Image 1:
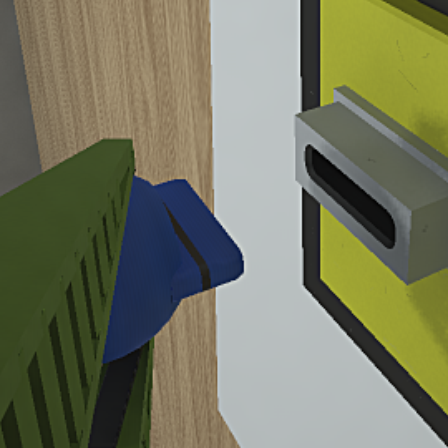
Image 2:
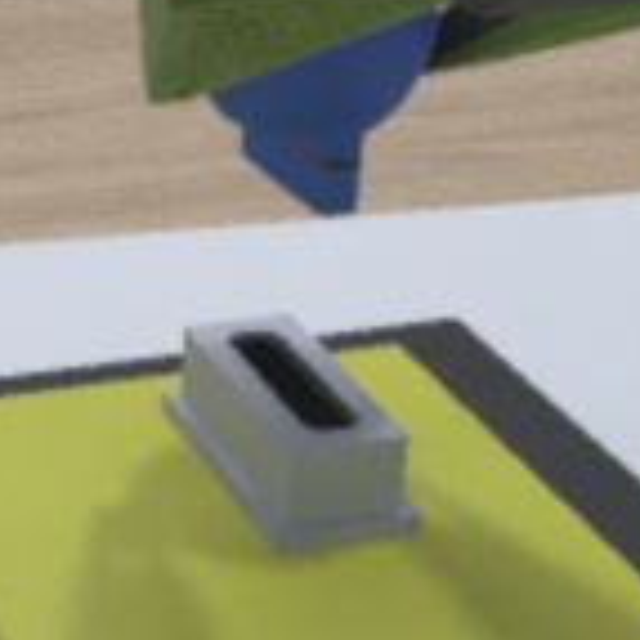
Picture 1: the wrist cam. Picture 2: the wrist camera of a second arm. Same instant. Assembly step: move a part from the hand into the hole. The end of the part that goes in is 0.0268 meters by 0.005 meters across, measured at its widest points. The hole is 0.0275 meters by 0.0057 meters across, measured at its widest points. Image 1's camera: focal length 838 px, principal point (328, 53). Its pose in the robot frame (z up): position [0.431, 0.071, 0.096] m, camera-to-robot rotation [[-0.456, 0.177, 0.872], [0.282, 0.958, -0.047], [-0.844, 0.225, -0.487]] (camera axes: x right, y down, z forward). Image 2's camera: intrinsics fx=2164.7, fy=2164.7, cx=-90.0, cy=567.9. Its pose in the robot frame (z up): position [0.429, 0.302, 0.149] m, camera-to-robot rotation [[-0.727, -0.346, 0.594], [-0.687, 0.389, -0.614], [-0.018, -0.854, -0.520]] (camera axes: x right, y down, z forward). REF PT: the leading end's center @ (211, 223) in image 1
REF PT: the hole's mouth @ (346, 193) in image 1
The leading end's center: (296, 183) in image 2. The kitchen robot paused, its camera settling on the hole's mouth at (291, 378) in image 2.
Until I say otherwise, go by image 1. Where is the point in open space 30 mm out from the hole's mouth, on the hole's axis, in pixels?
(193, 250)
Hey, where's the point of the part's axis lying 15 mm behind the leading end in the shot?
(125, 251)
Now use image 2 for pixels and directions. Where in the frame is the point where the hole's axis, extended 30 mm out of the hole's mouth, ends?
(309, 154)
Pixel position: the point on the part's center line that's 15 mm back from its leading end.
(305, 63)
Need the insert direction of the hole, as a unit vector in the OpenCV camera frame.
[0.02, 0.85, 0.52]
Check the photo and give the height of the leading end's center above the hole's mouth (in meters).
0.025 m
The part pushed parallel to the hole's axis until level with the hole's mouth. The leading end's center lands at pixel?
(282, 364)
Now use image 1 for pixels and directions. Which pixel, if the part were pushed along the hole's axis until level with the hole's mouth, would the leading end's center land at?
(334, 180)
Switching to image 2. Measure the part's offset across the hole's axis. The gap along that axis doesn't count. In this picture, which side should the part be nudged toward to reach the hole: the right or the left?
It should be nudged toward the right.
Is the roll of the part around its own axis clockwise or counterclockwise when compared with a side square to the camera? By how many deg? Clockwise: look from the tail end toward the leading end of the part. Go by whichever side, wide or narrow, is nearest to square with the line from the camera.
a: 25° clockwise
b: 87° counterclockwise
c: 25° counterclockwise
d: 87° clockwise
c
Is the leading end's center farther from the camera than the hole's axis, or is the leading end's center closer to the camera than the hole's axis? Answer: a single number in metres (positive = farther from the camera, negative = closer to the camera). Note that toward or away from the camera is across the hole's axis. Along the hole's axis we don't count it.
0.004
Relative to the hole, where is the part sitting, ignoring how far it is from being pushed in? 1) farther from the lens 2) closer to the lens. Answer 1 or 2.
1
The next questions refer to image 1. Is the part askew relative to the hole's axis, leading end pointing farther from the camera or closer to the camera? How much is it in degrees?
closer, 1°
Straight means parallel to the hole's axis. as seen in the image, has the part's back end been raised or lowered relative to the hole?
it's been raised.
